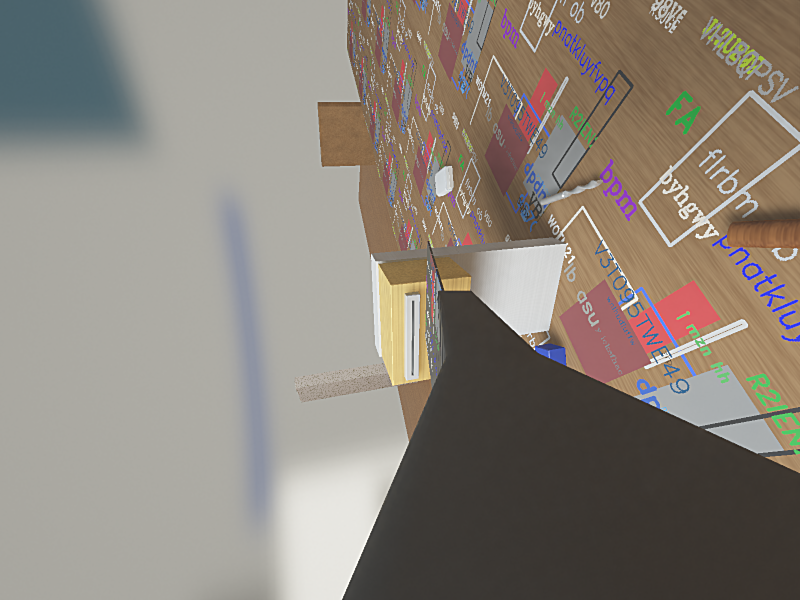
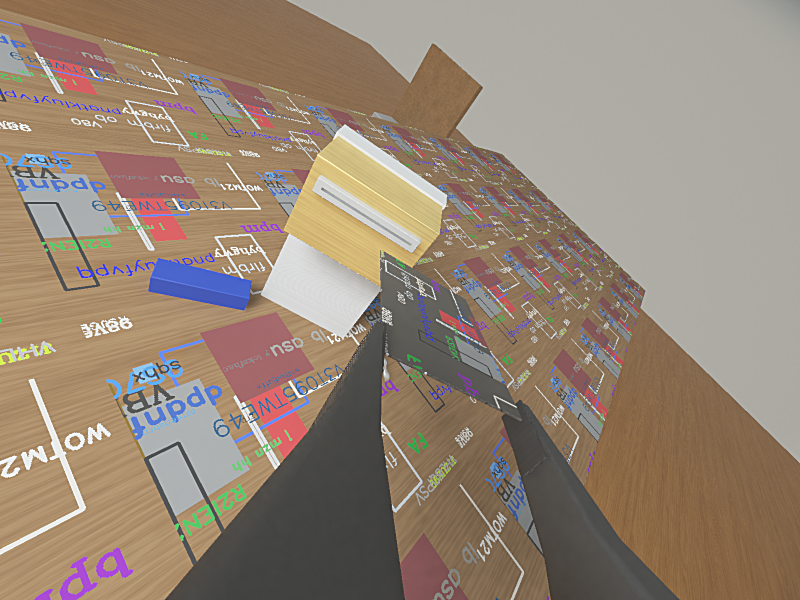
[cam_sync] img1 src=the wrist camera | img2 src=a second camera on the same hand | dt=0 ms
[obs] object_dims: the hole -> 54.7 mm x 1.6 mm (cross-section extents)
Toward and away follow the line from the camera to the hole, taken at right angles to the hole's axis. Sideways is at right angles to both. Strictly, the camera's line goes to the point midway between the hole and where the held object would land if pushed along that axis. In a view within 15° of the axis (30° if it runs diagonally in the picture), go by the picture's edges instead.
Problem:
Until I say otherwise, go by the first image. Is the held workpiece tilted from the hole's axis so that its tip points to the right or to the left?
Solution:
Right

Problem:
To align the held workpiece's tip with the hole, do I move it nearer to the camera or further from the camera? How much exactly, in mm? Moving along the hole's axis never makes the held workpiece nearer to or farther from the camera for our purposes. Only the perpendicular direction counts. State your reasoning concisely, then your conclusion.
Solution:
The first image: tip at x=427, y=290, hole at x=412, y=340
The second image: tip at x=424, y=275, hole at x=367, y=217
Let g be the gap along the axis, d the offset away from the first image's camera, and s the offset to the right in the first image
s ≈ 22.0 mm
In the first image it looks -19.3 mm out along the axis: 0.59 g + 0.8 d - 0.07 s = -19.3
In the second image it looks 39.4 mm across the axis (right is positive): -0.92 d + 0.4 s = 39.4
Solving: g = 15.0 mm, d = -33.3 mm
Answer: Further, 33.3 mm

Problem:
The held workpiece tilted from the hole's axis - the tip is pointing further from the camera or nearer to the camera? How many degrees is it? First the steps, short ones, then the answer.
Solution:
Tip at x=427, y=290
50 mm back along its center line: x=435, y=335
If it were straight, that would be at x=465, y=339
The difference has a component of 17.1 px nearer to the camera
At about 1.94 px/mm, that's 17.1 / 1.94 = 8.8 mm
Its back end leans asin(8.8 / 50) = 10° that way, so its tip points further from the camera
Answer: Further, 10 deg

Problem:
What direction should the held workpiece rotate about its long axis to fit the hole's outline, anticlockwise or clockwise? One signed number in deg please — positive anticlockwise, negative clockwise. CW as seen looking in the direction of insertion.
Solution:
0

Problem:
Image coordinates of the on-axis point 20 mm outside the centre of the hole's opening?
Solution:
x=422, y=358

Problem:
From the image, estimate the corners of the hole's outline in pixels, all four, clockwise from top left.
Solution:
x=412, y=301, x=414, y=301, x=413, y=374, x=411, y=374

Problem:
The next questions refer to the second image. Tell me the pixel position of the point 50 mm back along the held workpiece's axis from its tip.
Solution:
x=439, y=326

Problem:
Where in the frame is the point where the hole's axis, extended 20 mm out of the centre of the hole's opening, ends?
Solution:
x=359, y=235

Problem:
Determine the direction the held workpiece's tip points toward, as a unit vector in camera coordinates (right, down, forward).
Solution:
[-0.05, -0.46, 0.88]

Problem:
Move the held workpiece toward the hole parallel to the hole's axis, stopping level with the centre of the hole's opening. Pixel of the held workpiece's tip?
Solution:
x=426, y=260

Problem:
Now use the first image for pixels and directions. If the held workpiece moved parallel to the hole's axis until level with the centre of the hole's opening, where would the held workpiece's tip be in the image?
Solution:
x=418, y=280

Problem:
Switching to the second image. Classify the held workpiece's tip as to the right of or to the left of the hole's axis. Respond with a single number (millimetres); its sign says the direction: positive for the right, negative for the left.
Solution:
37.1

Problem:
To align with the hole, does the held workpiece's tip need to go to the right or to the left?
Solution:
Left
